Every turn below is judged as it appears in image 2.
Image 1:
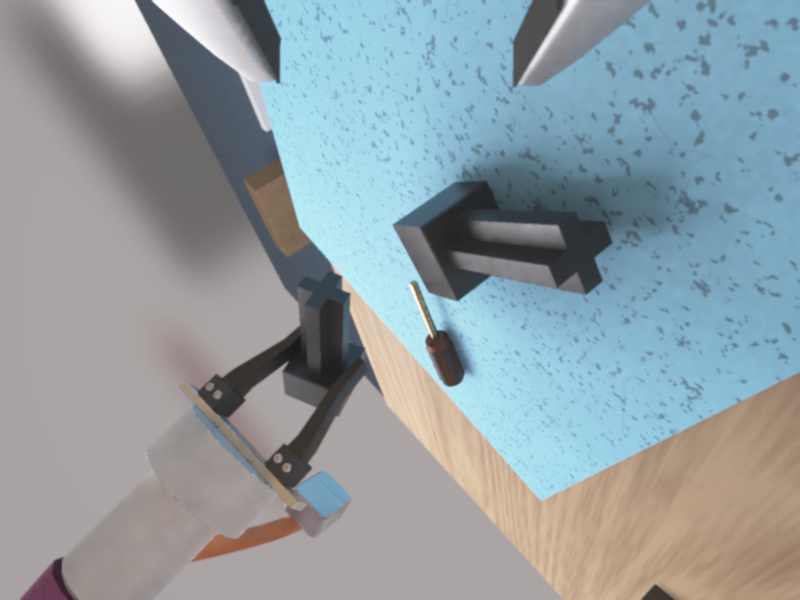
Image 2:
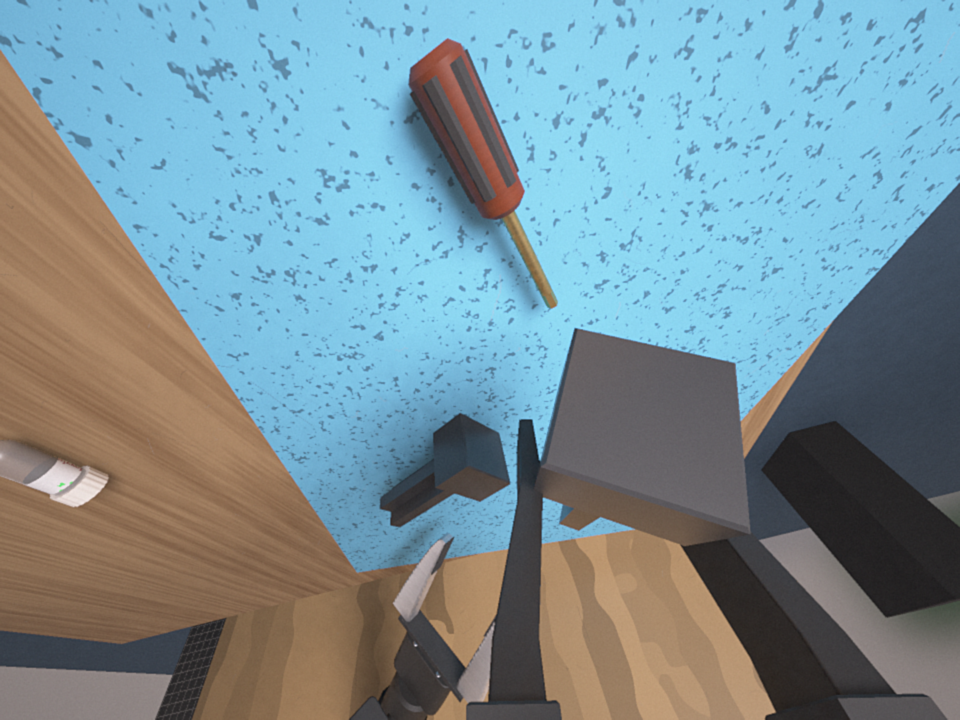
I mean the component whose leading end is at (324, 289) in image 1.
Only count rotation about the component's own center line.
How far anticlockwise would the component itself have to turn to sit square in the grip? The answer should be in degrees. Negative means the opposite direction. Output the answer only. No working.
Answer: 20
